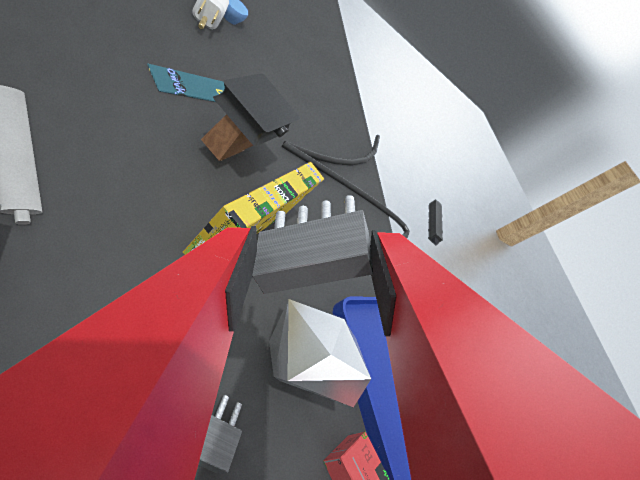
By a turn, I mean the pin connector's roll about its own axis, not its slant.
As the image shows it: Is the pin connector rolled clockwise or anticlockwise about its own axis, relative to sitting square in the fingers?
anticlockwise
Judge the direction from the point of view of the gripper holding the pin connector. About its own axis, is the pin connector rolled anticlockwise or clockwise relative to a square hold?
anticlockwise
